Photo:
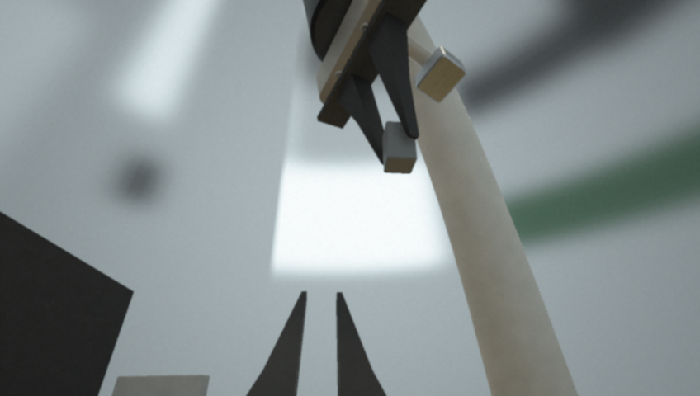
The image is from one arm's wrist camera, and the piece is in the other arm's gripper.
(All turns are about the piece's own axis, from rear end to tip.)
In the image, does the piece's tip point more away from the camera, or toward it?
Toward

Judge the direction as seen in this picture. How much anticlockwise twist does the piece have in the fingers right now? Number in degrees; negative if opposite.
+27

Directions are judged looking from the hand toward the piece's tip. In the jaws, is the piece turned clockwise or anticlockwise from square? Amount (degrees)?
Clockwise, 27°
